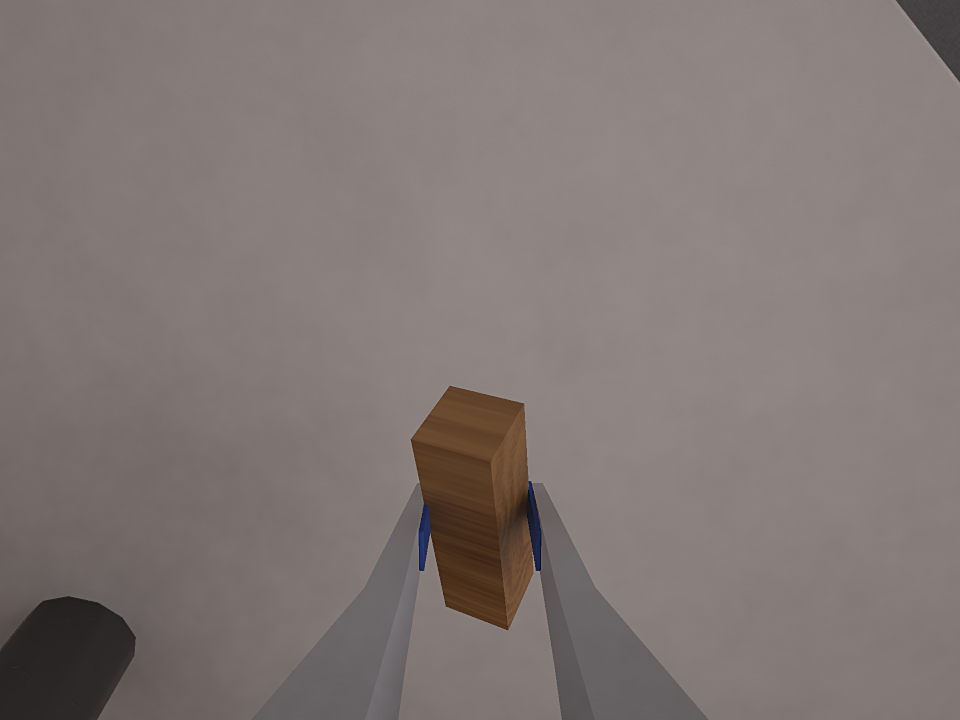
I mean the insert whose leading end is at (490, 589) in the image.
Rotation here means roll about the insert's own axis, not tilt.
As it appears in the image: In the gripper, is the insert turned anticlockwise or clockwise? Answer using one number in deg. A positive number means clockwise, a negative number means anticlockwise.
25
